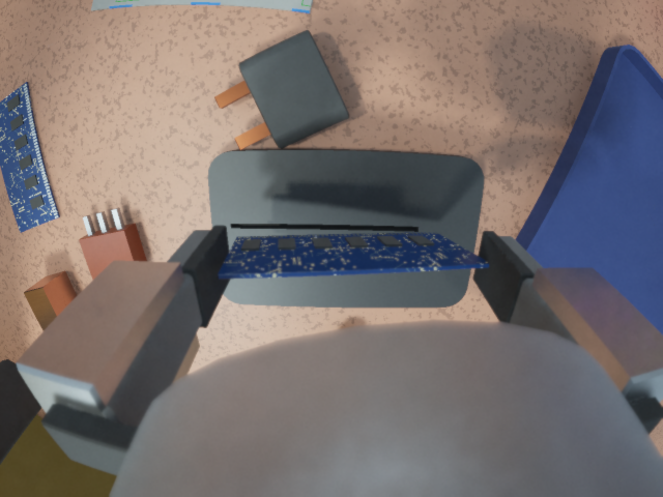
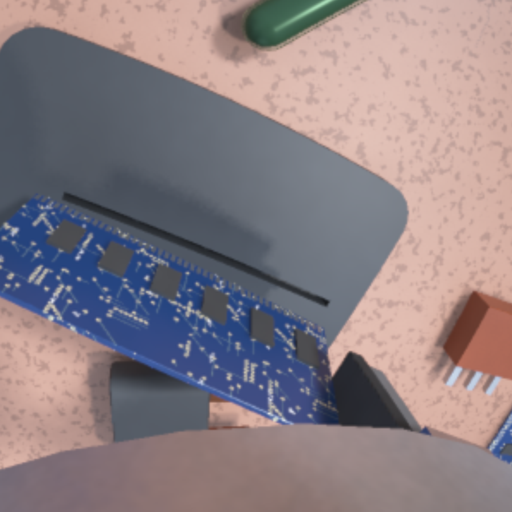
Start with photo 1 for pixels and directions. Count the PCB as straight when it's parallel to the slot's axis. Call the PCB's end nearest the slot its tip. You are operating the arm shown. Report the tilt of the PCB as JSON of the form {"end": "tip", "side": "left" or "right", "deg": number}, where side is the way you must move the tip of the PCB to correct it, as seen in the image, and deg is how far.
{"end": "tip", "side": "right", "deg": 8}

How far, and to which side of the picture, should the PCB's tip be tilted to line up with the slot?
8° to the right

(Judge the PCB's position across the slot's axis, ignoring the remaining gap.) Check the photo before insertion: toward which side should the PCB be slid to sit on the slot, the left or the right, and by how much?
The left, 8.0 mm

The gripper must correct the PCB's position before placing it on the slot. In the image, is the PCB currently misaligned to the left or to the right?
To the right

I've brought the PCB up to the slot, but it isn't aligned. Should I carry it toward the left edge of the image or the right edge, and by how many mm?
The left edge, 8.0 mm

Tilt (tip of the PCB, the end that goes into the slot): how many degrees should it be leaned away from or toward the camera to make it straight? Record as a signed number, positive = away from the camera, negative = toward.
-6°

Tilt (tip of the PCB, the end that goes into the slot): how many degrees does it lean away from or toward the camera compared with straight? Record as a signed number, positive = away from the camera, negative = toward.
6°
